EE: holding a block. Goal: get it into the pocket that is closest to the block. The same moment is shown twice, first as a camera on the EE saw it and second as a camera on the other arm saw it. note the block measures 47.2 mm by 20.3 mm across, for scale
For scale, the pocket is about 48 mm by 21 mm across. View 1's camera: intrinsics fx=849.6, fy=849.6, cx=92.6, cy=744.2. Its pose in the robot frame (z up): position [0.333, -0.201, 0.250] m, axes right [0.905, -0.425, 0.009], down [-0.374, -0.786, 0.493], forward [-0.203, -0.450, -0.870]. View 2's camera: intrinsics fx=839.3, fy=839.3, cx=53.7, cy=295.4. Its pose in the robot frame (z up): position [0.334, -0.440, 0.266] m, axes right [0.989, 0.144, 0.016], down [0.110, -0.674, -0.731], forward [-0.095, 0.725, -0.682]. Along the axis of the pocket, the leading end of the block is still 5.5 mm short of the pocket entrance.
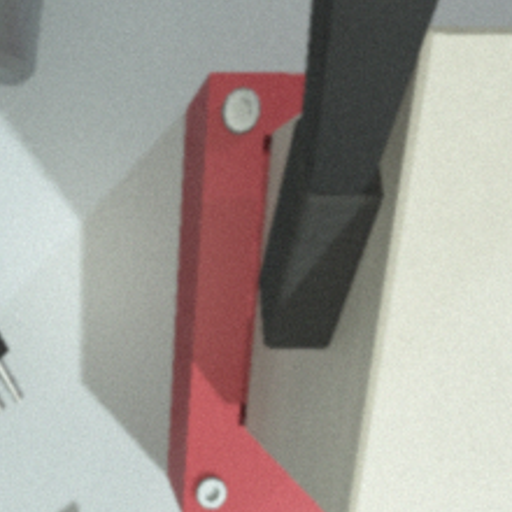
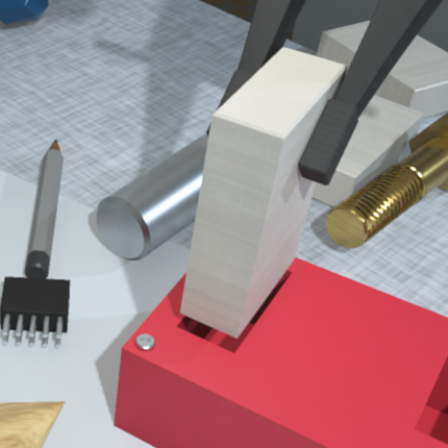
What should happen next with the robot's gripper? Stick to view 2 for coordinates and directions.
It's lined up and straight, so slide it straight in.
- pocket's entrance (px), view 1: (305, 291)
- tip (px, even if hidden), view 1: (312, 292)
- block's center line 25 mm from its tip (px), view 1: (350, 297)
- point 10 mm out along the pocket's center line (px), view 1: (318, 293)
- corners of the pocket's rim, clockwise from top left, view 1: (263, 134), (384, 136), (342, 427), (237, 426)
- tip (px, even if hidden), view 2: (239, 286)
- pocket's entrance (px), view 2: (236, 298)
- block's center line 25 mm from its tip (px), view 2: (252, 228)
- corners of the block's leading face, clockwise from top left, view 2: (242, 241), (291, 260), (235, 337), (182, 314)
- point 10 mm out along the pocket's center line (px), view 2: (241, 276)
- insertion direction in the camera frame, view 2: [-0.02, 0.73, 0.68]
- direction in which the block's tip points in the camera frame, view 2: [-0.01, 0.73, 0.68]
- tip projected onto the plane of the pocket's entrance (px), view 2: (236, 298)
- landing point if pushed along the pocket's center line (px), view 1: (305, 291)
